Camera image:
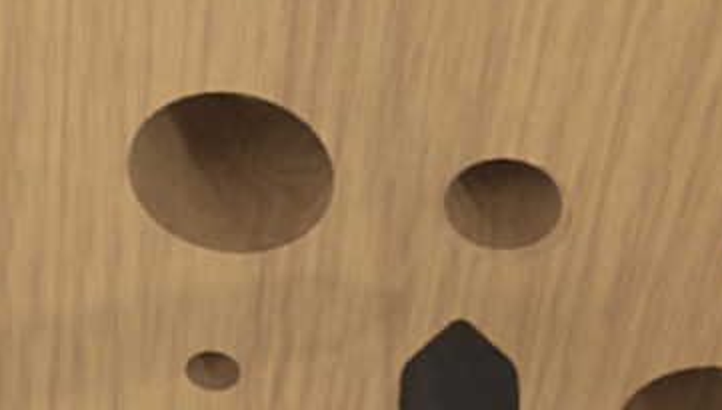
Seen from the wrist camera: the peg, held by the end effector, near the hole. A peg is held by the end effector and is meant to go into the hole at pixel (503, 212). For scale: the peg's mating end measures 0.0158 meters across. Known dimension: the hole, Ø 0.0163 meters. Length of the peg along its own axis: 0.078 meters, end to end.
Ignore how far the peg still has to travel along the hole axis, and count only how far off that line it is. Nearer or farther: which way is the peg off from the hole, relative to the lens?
Farther
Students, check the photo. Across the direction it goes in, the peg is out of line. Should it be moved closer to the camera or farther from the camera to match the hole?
Closer
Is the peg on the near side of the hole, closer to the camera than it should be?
No
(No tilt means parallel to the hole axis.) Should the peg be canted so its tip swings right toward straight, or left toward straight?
Right
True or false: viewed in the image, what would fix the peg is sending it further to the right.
True
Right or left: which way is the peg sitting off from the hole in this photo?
left
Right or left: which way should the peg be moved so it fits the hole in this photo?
right
